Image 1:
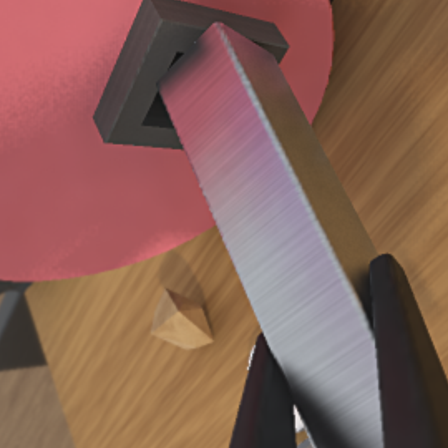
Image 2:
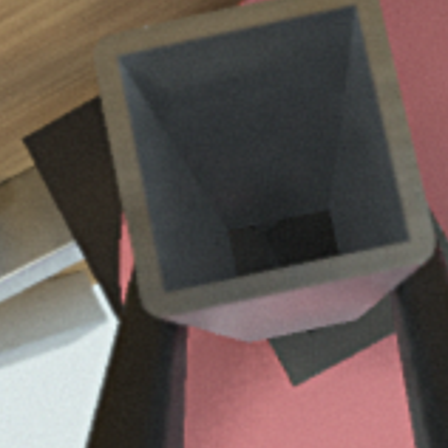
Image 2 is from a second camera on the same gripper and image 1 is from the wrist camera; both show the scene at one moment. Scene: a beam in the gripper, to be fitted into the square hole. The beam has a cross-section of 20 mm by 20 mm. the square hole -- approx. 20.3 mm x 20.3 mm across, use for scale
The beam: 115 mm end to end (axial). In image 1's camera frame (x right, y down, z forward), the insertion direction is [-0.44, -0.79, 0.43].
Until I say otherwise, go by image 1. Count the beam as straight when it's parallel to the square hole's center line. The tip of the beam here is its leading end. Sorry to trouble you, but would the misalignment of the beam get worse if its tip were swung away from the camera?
No
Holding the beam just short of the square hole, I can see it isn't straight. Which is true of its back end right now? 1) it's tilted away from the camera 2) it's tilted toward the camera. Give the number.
1
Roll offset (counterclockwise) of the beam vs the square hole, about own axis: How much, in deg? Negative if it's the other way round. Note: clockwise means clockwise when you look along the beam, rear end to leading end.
-17
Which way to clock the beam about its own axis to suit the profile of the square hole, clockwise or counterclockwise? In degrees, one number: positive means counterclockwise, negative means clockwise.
17
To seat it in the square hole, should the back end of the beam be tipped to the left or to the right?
right
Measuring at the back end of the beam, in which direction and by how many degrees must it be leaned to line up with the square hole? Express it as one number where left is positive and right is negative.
-4°
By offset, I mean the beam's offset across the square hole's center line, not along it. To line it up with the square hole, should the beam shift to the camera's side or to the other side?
the other side
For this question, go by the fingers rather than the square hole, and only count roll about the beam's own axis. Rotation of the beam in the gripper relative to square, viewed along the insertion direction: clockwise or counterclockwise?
Counterclockwise
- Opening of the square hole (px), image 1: [198, 95]
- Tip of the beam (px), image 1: [216, 70]
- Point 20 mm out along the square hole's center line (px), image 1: [233, 159]
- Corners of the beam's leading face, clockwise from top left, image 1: [216, 19], [276, 56], [215, 114], [153, 85]
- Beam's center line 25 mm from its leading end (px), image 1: [258, 159]
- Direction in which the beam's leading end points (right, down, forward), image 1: [-0.39, -0.83, 0.38]
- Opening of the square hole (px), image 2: [334, 248]
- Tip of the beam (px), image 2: [289, 270]
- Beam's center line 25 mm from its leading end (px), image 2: [286, 257]
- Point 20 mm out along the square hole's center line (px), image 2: [326, 240]
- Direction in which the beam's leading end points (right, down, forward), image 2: [0.05, 0.13, 0.99]
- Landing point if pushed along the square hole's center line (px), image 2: [290, 270]
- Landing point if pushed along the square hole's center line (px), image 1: [214, 67]
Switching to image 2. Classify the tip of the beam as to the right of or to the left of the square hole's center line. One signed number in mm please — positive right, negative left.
-7
